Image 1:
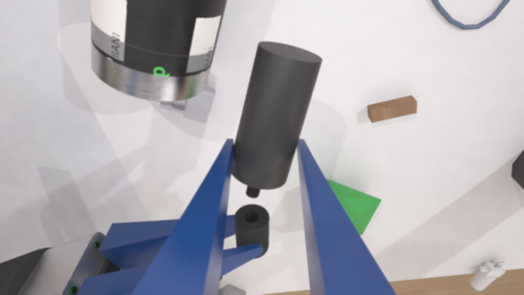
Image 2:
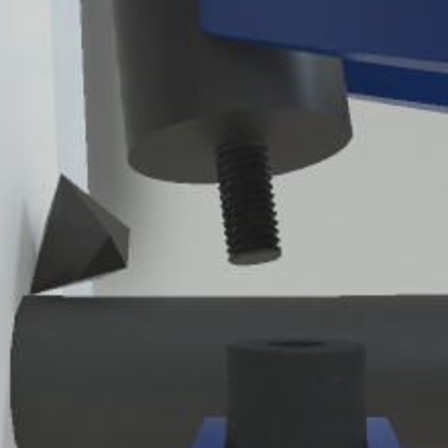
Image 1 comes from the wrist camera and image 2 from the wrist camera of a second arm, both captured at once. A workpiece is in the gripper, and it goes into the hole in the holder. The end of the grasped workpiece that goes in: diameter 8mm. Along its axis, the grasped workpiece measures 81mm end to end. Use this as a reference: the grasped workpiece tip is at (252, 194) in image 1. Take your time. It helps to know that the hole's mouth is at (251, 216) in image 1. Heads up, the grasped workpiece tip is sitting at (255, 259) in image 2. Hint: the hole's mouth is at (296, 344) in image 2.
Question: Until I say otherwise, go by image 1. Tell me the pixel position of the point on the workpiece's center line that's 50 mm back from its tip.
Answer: (273, 114)
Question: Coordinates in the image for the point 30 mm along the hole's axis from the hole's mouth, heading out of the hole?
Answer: (250, 177)
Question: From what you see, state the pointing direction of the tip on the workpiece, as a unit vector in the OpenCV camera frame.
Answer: [-0.22, 0.85, 0.47]
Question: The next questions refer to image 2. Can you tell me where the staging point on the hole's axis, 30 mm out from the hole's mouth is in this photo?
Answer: (296, 127)
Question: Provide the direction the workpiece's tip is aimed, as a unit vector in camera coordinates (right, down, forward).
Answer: [0.13, 0.99, -0.06]
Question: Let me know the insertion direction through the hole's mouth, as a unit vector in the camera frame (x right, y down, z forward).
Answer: [0.00, 0.99, 0.17]
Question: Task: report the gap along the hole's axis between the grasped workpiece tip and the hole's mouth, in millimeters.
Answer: 12 mm
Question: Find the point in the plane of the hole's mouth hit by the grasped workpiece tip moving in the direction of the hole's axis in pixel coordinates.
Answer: (255, 343)
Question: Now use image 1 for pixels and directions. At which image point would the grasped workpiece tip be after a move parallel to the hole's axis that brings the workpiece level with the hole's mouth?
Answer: (252, 208)
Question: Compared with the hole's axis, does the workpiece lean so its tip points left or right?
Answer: left
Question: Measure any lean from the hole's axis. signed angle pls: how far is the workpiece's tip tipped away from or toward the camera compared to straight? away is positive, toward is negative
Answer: -7°
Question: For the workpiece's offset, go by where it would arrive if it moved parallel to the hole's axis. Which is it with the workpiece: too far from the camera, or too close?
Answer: Too far from the camera, 6 mm.
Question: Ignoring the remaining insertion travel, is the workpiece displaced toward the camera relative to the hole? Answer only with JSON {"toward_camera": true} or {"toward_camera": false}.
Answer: {"toward_camera": false}
